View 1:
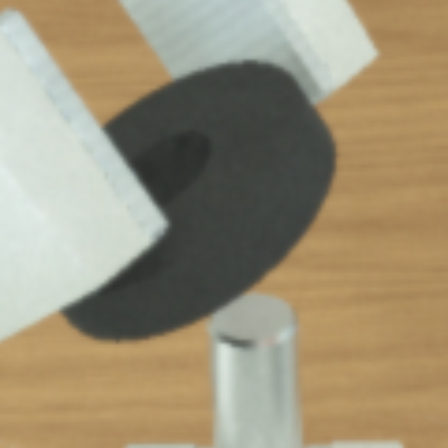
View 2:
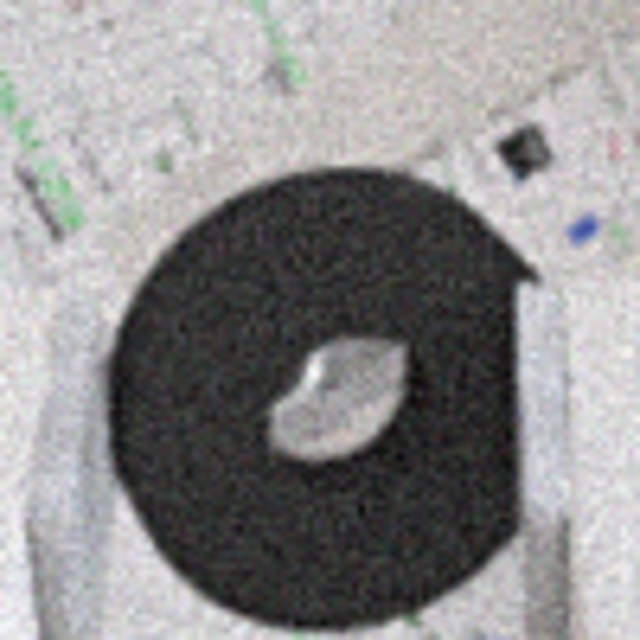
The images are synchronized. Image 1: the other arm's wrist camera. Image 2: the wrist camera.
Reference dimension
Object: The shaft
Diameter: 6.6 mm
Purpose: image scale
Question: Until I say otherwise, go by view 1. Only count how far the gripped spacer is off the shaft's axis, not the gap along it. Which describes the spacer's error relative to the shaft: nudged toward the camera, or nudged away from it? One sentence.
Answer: It's nudged toward the camera.

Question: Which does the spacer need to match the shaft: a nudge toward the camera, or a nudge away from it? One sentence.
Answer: It needs a nudge away from the camera.

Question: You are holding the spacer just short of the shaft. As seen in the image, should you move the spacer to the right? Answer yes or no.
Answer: Yes

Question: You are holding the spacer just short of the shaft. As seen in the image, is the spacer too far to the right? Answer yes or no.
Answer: No

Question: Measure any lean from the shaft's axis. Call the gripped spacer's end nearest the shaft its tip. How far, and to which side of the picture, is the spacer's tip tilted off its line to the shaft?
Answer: 29° to the right

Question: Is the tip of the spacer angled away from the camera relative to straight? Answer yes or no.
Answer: yes
